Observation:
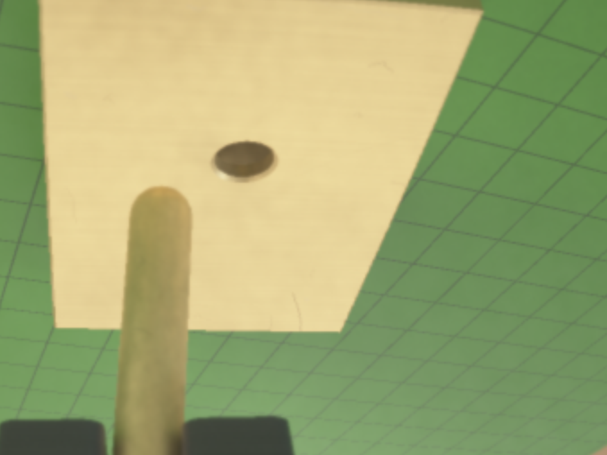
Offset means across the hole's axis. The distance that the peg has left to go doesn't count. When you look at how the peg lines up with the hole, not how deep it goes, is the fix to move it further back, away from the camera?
Yes

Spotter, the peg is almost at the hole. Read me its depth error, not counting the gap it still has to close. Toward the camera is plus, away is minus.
+10.5 mm

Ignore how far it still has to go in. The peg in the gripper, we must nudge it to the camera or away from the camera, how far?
Away from the camera, 10.5 mm.

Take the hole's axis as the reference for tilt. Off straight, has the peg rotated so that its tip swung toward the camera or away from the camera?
Toward the camera

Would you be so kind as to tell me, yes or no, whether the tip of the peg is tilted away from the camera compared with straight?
No

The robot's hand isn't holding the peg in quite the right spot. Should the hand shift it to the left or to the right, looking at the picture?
It should shift it to the right.

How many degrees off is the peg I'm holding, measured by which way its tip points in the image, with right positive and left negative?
4°

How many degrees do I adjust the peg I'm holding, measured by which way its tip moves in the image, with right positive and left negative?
-4°
